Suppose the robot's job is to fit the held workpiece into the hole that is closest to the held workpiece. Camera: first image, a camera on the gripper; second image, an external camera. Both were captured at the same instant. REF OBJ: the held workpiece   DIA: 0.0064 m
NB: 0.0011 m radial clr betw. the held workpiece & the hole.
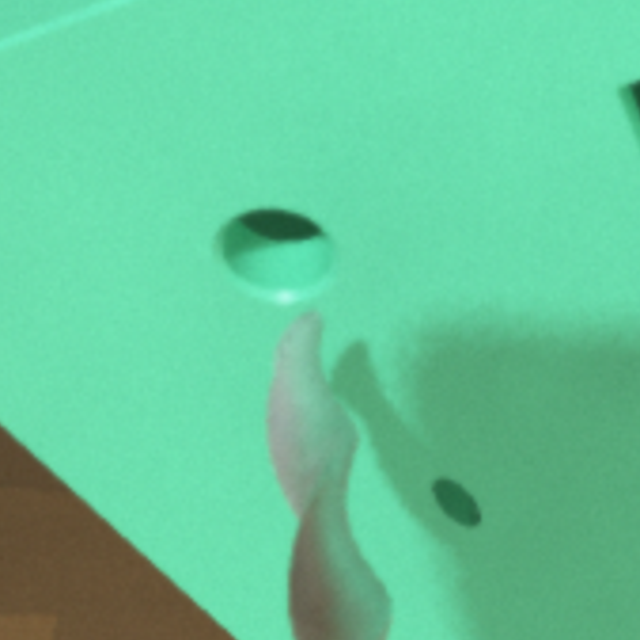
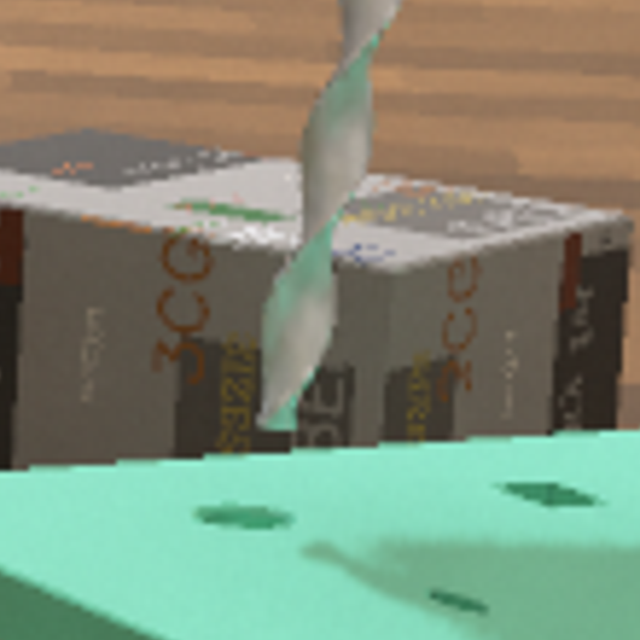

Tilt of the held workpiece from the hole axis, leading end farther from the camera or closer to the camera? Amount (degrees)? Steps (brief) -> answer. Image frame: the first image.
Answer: If it were straight, the held workpiece would be seen about 46° from end-on
It's seen about 38° from end-on
Its back end leans 46 - 38 = 8° closer to the camera, so its leading end points farther from the camera
So: 8 degrees farther

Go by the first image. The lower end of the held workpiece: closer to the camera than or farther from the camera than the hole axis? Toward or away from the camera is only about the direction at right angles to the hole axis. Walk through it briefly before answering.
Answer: The first image: leading end at x=298, y=342, hole at x=277, y=256
The second image: leading end at x=274, y=428, hole at x=243, y=516
Let g be the gap along the axis, d the offset away from the first image's camera, and s the offset to the right in the first image
s ≈ 2.2 mm
In the first image it looks 6.1 mm out along the axis: 0.68 g + 0.74 d - 0.01 s = 6.1
In the second image it looks 8.1 mm out along the axis: 0.98 g - 0.21 d = 8.1
Solving: g = 8.4 mm, d = 0.6 mm
So: farther

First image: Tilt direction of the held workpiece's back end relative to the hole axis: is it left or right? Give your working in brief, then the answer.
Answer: Leading end at x=298, y=342
20 mm back along its center line: x=328, y=530
If it were straight, that would be at x=278, y=557
The difference has a component of 45.8 px right
At about 15.38 px/mm, that's 45.8 / 15.38 = 3.0 mm
Its back end leans asin(3.0 / 20) = 9° that way, so its leading end points left
So: right

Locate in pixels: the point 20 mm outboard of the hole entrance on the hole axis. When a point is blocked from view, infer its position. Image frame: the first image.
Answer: x=255, y=451

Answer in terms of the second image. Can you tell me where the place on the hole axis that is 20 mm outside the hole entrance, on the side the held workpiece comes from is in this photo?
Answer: x=257, y=298

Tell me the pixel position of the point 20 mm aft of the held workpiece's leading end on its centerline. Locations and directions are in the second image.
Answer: x=322, y=210

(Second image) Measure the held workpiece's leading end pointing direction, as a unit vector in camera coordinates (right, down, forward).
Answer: [-0.21, 0.97, 0.13]

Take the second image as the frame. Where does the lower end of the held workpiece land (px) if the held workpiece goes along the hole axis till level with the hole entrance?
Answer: x=267, y=519

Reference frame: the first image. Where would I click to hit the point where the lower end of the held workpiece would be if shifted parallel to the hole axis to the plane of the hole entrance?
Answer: x=305, y=266
